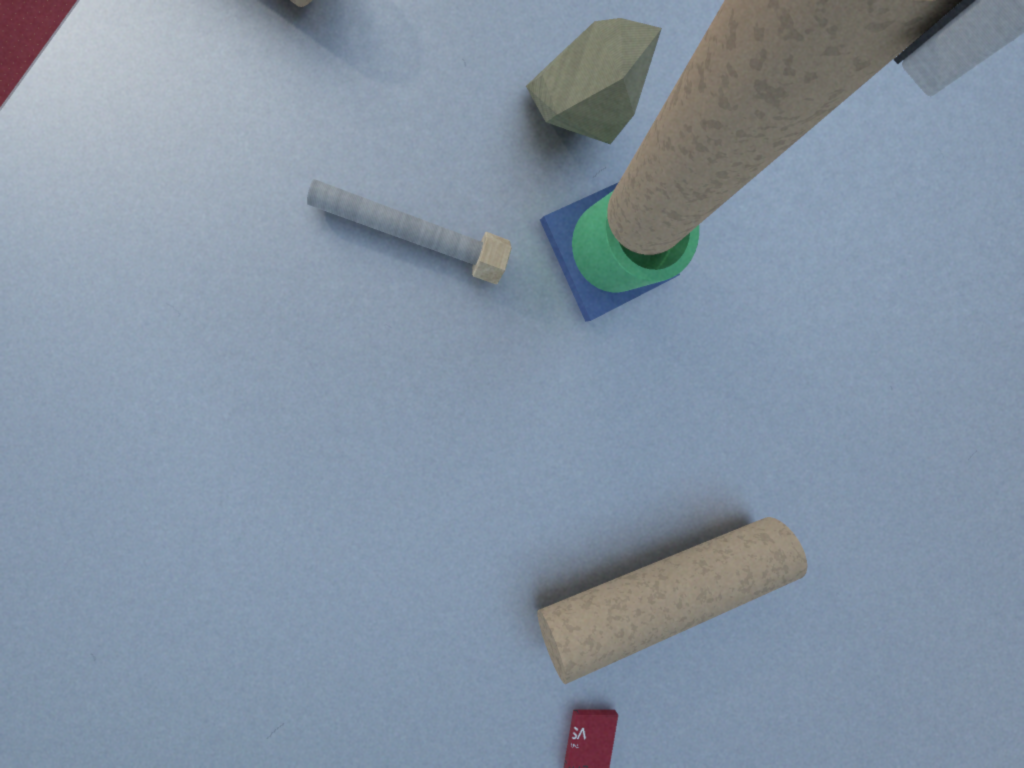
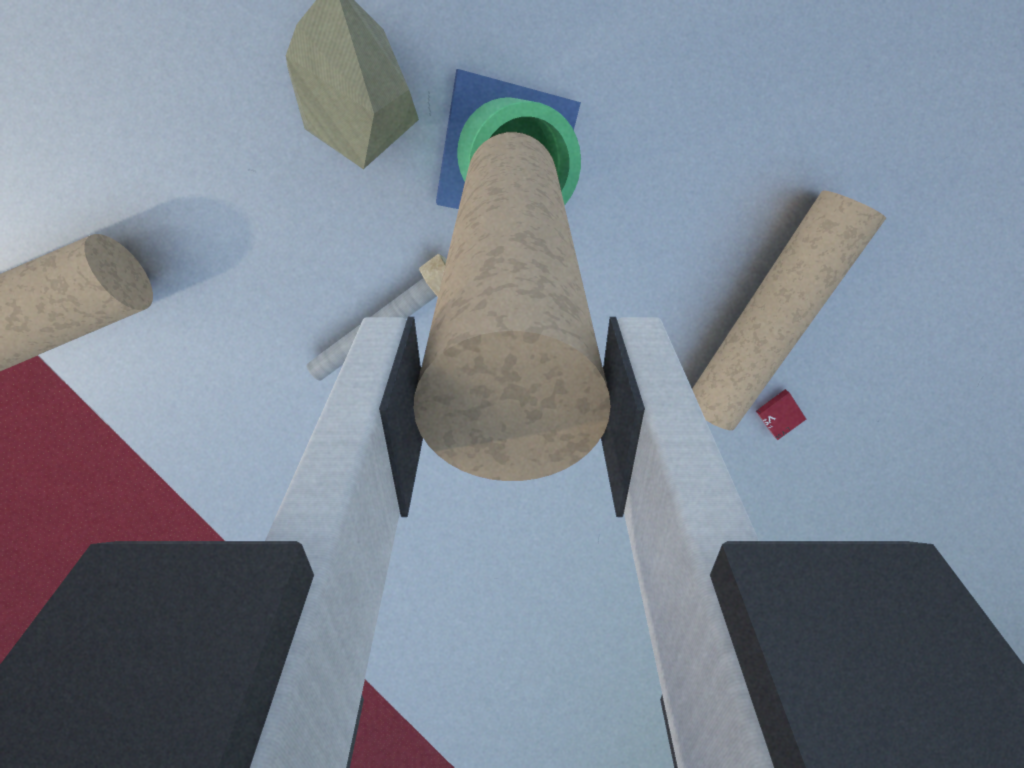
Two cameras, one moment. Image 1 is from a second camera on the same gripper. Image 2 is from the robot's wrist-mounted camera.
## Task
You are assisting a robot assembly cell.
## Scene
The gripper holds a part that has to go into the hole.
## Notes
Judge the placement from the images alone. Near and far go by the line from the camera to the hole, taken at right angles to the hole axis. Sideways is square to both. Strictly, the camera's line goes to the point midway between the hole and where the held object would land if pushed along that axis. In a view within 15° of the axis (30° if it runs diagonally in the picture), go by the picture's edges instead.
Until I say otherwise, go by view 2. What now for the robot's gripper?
Tilt the part's rear end 11.4 deg right and 6.7 deg up in the image, pivoting on its tip. Move the part 6 mm right and 3 mm up in the image. Then guide it straight in.
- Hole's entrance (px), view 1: [653, 228]
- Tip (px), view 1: [648, 213]
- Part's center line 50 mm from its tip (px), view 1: [704, 146]
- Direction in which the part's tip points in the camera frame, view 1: [-0.04, 0.03, 1.00]
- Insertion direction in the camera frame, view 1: [-0.26, -0.04, 0.97]
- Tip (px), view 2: [511, 180]
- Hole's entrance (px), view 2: [525, 167]
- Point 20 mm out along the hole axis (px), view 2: [540, 176]
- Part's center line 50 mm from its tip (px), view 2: [511, 238]
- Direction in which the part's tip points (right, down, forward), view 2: [0.00, -0.61, 0.80]
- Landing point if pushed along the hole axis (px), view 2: [507, 177]
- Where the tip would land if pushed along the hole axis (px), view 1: [638, 218]
